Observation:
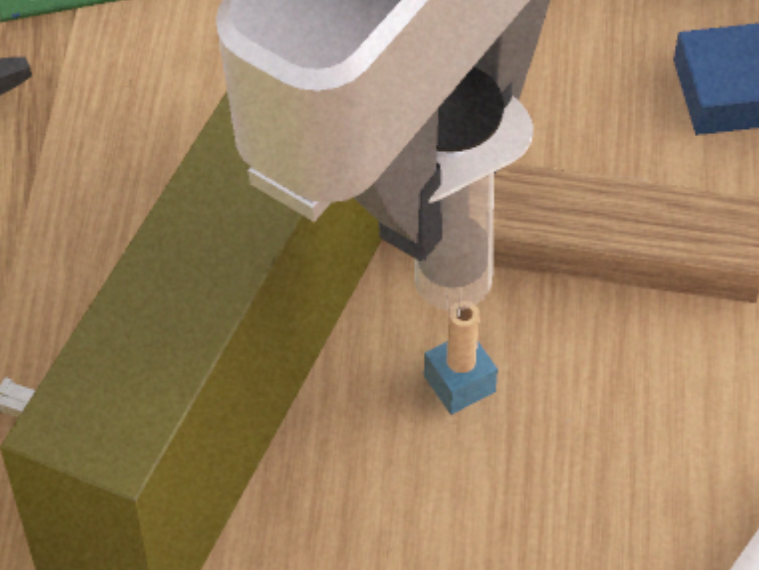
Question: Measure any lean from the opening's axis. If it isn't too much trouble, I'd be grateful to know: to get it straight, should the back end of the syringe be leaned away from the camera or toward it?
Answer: Away

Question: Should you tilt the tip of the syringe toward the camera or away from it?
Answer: toward

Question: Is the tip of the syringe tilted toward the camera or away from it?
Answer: away

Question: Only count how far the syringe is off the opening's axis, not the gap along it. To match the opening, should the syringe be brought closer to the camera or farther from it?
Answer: Farther

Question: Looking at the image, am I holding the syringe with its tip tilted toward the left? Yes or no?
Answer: No

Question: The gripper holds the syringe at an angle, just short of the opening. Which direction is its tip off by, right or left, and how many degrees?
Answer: Right, 2 degrees

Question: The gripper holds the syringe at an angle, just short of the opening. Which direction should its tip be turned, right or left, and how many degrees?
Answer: Left, 2 degrees

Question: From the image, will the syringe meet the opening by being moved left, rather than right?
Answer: No
